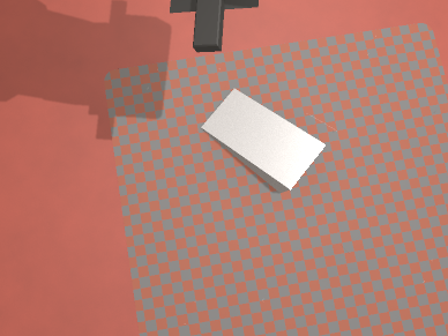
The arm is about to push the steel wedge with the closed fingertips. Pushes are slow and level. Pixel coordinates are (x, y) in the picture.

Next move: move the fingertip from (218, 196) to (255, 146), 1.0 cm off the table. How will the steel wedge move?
It slides, and turns clockwise by about 30° (seen from above).

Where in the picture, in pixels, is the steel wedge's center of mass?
(270, 146)

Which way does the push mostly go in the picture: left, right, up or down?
up
